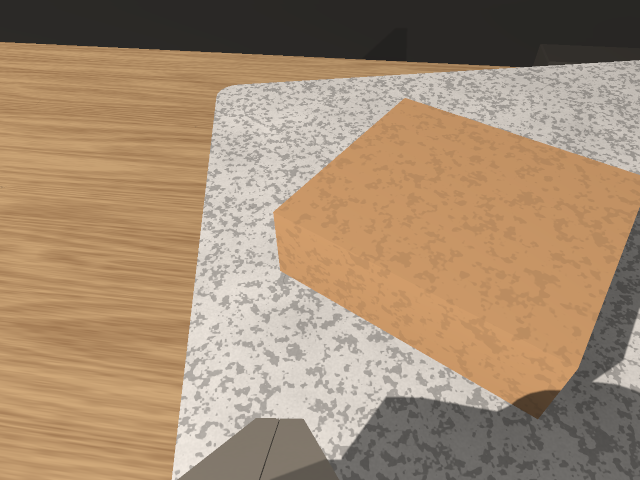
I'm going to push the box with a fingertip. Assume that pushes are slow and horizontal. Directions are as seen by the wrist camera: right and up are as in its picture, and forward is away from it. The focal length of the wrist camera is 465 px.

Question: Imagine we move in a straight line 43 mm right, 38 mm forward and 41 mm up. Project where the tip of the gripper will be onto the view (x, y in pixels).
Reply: (434, 253)

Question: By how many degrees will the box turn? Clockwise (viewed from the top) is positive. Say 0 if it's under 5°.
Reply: 0
